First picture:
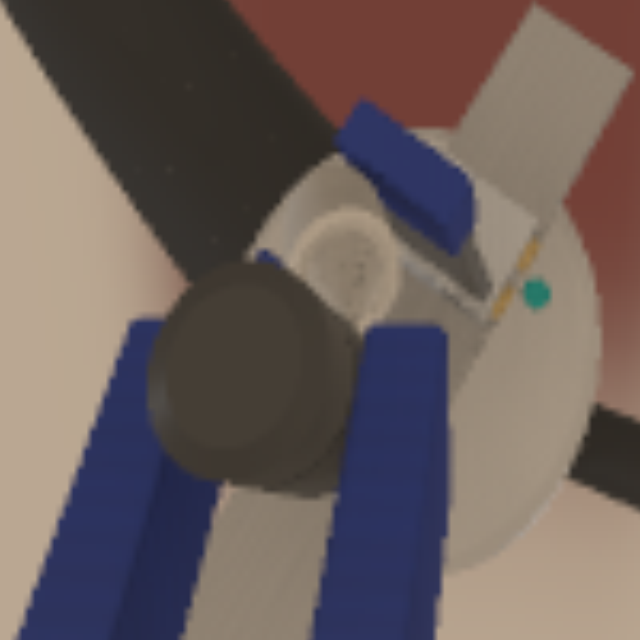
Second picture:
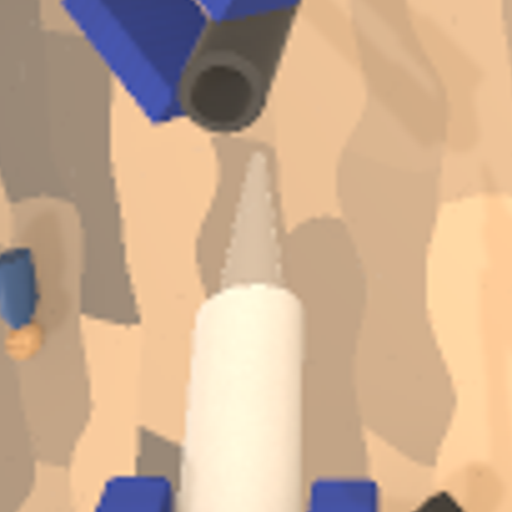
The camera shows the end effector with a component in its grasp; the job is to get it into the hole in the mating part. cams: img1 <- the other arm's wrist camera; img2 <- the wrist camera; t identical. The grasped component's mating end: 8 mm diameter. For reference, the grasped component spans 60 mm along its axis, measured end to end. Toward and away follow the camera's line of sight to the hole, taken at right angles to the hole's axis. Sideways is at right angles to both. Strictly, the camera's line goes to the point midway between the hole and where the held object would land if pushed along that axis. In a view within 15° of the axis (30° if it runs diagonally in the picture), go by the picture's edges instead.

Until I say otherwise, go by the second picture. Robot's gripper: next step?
Swing the component's rear end 14 degrees left and 16 degrees to the near side, pivoting on its tip. Move the component 7 mm left. Then push it straight in.
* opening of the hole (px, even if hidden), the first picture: (317, 406)
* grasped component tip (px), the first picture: (353, 317)
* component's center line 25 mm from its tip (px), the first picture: (342, 265)
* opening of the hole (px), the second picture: (221, 94)
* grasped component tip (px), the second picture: (258, 156)
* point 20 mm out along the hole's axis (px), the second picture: (181, 191)
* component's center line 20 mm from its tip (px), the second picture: (250, 310)
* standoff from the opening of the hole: 9 mm
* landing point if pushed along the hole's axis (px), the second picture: (271, 114)
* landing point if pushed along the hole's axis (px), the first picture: (339, 304)
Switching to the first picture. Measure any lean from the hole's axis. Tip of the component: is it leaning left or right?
Right.
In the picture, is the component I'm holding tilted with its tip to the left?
No
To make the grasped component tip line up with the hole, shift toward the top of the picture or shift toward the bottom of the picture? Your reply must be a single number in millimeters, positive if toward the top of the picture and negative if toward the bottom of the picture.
-7
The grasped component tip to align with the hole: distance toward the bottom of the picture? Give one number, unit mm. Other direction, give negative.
7
